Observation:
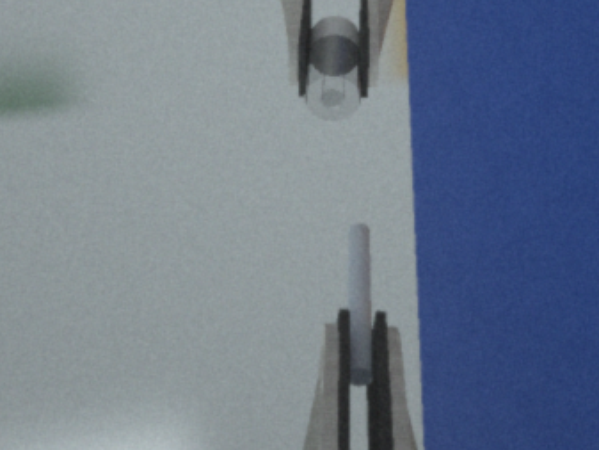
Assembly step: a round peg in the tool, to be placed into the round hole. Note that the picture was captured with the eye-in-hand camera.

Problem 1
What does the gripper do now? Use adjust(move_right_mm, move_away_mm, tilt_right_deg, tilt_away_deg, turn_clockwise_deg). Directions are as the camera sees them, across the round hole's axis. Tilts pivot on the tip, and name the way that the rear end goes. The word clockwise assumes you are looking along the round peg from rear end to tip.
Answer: adjust(-5.7, -15.4, 1, 6, 0)

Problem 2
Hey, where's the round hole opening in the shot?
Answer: (332, 99)

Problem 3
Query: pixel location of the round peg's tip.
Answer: (359, 231)

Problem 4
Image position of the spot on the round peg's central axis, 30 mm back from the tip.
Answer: (359, 374)

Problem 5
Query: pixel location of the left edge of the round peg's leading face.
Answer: (348, 231)

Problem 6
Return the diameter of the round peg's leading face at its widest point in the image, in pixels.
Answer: 21 px

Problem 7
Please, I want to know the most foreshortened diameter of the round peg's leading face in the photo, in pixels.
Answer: 17 px

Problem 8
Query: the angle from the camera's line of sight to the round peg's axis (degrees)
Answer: 43.4 deg

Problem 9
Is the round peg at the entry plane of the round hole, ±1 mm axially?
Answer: No

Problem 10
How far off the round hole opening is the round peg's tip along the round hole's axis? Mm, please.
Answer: 21.3 mm

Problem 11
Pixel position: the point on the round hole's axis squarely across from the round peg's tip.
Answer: (330, 172)

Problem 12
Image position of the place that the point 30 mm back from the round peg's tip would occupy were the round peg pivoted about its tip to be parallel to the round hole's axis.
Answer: (361, 387)

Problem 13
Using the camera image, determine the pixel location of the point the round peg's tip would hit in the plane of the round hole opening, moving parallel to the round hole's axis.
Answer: (358, 153)
